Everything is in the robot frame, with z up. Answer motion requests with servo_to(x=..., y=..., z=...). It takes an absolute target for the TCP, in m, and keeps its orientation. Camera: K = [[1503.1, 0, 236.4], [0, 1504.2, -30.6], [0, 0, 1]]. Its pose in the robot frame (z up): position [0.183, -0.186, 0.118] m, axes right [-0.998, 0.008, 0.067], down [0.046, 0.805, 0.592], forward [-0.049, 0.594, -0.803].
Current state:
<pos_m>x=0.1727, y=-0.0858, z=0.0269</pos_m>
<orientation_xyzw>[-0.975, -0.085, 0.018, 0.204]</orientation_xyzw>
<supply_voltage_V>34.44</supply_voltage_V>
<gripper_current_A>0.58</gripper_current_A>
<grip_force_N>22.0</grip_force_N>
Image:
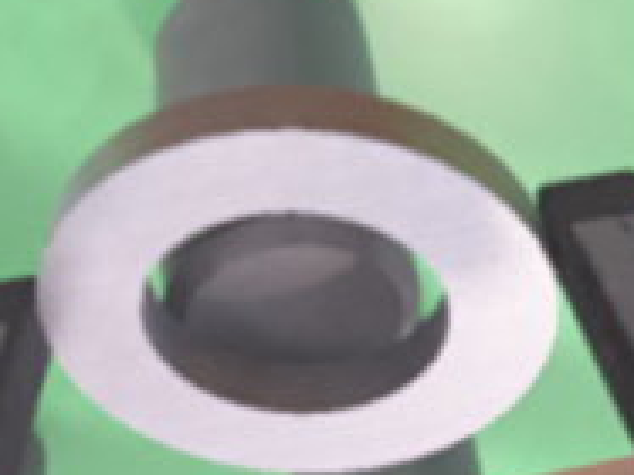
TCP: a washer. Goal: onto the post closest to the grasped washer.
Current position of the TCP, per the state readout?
x=0.1727, y=-0.0858, z=0.0269
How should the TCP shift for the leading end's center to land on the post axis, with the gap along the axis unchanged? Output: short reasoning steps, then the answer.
Now at x=0.1727, y=-0.0858, z=0.0269
Move by x=-0.0003, y=0.0107, z=0.0000
x: 0.1727 - 0.0003 = 0.1724
y: -0.0858 + 0.0107 = -0.0751
z: 0.0269 + 0.0000 = 0.0269
Final answer: servo_to(x=0.1724, y=-0.0751, z=0.0269)
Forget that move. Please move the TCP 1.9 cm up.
servo_to(x=0.1727, y=-0.0858, z=0.0459)
